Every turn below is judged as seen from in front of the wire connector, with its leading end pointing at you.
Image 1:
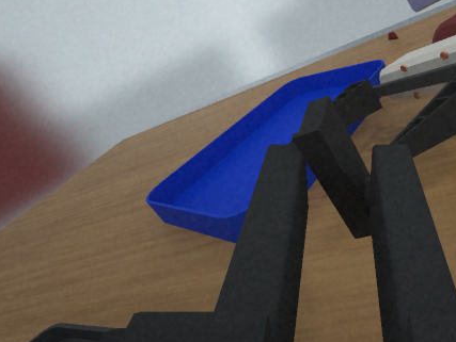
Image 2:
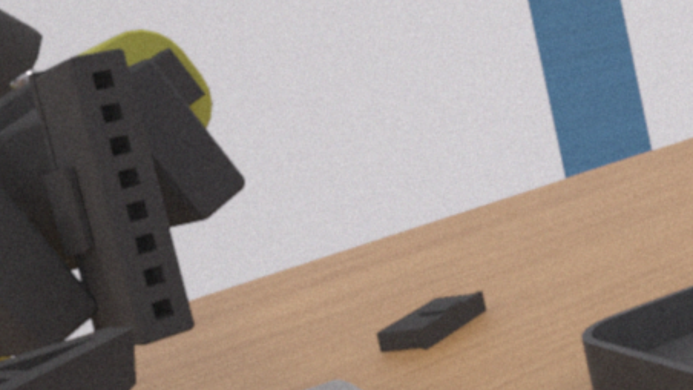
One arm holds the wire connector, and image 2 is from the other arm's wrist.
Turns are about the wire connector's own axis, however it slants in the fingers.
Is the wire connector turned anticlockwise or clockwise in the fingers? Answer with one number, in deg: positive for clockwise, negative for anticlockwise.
24.5

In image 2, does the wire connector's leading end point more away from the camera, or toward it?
Toward
